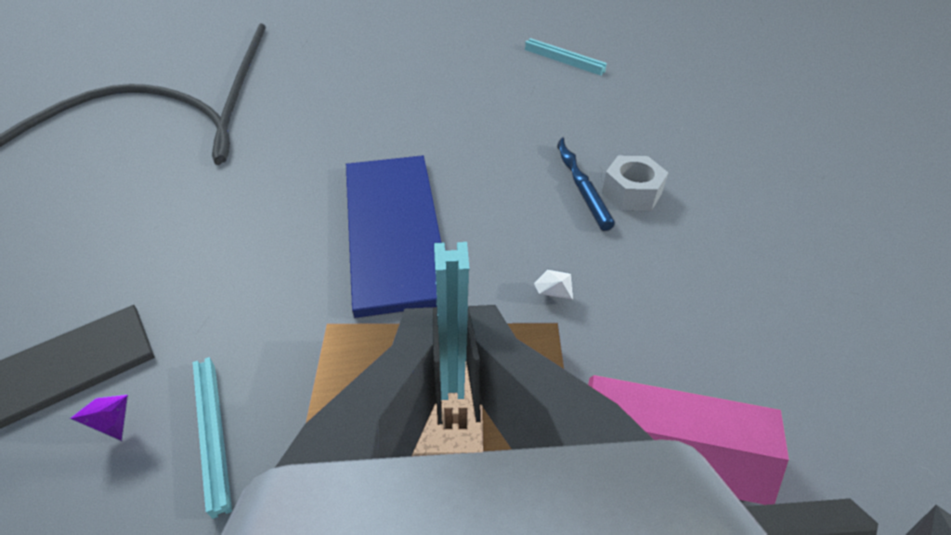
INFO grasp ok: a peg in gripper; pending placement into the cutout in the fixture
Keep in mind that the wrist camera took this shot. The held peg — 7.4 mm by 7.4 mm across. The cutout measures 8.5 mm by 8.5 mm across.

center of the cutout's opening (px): (455, 418)
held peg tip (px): (452, 389)
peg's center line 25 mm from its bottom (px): (452, 353)
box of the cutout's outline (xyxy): [443, 407, 467, 429]
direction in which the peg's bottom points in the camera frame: [-0.03, 0.59, 0.81]
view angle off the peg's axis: 24°
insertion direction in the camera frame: [0.00, 0.69, 0.73]
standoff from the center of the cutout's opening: 21 mm
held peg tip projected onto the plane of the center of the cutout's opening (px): (453, 420)
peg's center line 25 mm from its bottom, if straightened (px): (450, 344)

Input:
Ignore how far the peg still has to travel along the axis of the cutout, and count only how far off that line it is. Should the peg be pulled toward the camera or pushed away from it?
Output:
pushed

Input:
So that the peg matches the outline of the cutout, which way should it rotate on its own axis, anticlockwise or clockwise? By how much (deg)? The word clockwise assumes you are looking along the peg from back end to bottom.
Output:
clockwise, 4°

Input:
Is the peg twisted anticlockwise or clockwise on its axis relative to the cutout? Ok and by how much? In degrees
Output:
anticlockwise, 4°

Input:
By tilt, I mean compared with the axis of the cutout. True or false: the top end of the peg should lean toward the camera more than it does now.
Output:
False

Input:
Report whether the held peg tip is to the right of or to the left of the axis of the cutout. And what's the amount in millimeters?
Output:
left, 1 mm
